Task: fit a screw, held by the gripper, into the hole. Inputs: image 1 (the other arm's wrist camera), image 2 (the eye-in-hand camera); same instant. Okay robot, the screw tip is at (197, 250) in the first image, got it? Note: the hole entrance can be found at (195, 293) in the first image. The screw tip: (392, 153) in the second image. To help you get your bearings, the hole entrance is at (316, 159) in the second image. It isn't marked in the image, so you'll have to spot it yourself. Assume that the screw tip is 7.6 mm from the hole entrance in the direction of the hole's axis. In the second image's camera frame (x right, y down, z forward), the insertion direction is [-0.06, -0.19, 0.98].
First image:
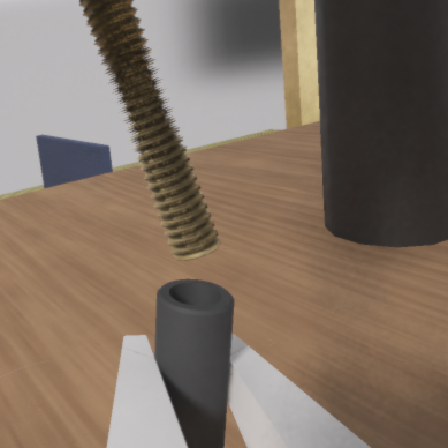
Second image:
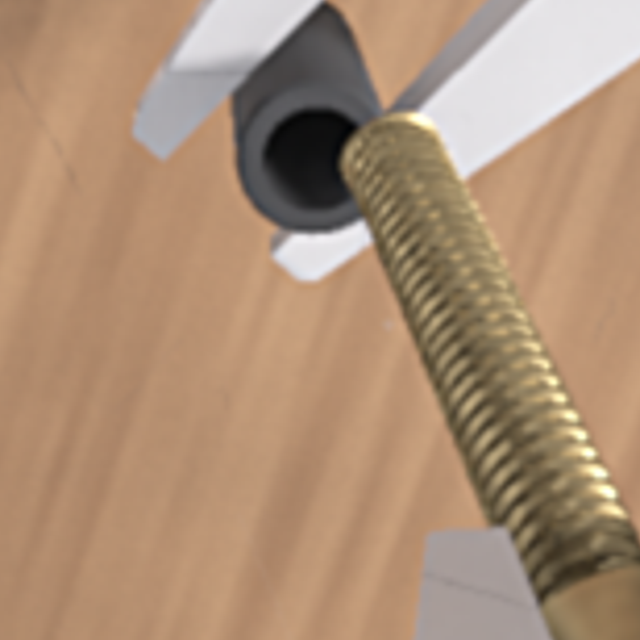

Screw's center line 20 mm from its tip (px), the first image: (138, 89)
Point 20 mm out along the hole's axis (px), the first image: (202, 139)
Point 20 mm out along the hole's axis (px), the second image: (342, 269)
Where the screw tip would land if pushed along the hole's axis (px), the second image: (379, 119)
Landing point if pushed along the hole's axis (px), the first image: (194, 310)

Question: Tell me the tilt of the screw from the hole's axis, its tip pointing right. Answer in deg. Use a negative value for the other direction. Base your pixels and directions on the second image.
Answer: -3.7

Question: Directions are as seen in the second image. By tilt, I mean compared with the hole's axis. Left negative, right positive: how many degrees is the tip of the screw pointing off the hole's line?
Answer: -3.7°

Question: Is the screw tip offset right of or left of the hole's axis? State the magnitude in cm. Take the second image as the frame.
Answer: 0.43 cm right

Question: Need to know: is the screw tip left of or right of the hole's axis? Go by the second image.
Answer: Right

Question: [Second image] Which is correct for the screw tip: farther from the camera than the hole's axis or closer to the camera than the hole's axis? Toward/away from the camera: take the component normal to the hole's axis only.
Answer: Closer

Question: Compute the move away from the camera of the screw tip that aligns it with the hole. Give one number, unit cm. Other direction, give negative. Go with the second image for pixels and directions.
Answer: 0.12

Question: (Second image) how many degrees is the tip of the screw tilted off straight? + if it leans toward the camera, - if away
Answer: +21.7°

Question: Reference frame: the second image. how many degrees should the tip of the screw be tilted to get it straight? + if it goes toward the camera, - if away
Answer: -21.7°

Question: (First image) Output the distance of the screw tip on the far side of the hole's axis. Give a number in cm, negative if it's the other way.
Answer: -0.45

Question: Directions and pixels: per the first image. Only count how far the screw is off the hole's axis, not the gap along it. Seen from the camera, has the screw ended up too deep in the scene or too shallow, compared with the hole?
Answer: Too shallow

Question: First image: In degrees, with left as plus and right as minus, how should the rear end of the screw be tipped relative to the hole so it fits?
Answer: -21.9°
